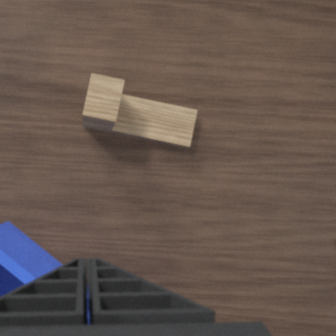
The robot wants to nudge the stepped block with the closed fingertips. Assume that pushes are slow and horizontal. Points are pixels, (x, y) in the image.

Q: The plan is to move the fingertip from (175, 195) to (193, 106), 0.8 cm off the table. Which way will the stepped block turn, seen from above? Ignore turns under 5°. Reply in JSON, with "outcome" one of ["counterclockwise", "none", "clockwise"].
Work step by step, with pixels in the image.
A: In the image, it goes mostly up.
The center of mass is at (123, 111).
The push's line passes right of the center of mass.
Pushing up, right of the center of mass, turns it counterclockwise.
Answer: {"outcome": "counterclockwise"}
